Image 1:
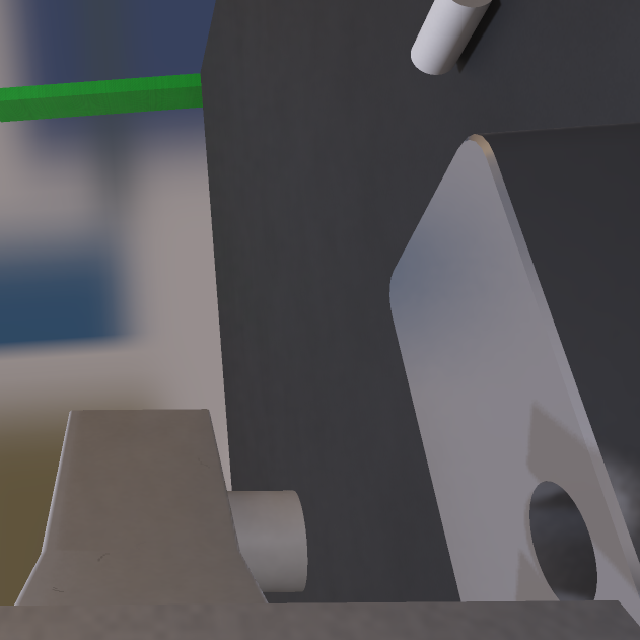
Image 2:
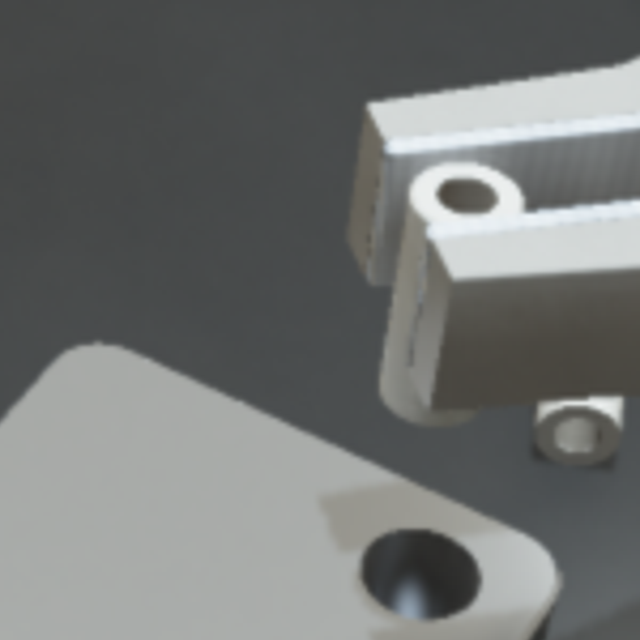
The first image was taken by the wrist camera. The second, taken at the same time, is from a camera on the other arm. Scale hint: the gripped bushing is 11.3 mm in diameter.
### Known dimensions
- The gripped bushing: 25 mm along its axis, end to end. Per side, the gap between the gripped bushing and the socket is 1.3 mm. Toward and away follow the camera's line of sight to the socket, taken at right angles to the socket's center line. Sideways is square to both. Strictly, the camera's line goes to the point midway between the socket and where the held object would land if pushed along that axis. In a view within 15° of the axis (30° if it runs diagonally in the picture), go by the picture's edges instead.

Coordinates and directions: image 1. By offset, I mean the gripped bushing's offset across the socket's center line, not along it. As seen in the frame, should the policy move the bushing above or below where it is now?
Below
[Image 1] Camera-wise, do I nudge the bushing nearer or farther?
nearer
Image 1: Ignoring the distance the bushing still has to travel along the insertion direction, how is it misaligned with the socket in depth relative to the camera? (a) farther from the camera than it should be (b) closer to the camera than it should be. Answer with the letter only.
a
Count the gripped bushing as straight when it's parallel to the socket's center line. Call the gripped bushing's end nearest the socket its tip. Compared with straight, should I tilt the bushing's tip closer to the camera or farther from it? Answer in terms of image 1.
Closer to the camera.
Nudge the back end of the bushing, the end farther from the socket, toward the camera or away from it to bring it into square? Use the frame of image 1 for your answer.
Away from it
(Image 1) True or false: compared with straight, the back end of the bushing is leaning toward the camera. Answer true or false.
true
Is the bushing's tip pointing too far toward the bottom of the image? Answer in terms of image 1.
Yes
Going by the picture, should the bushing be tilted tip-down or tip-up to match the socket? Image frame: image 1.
tip-up
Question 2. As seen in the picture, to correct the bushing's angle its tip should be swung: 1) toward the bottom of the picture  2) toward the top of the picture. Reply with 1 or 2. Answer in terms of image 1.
2
